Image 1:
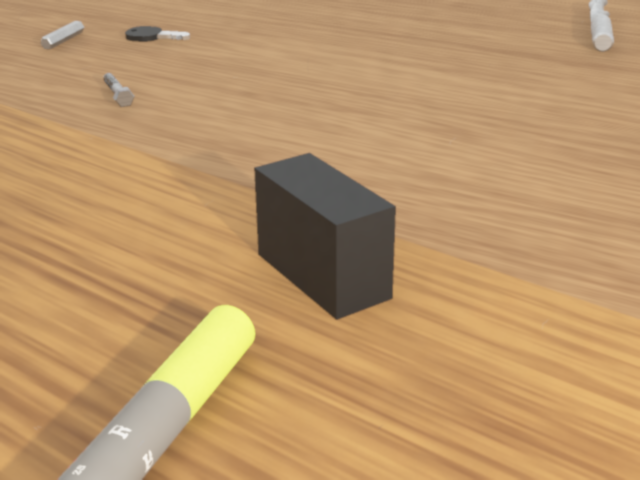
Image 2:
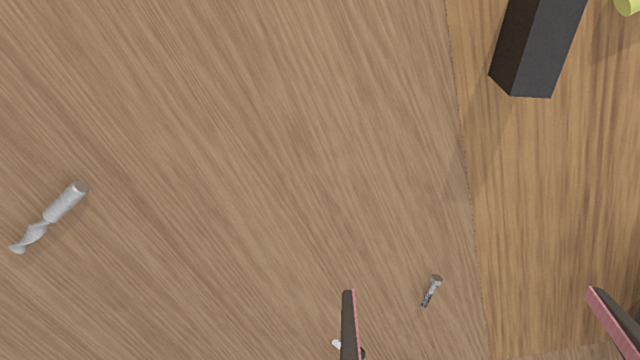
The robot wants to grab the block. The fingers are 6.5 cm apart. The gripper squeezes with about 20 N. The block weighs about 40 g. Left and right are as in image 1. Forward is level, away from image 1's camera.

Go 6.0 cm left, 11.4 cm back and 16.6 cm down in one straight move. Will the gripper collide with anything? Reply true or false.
true
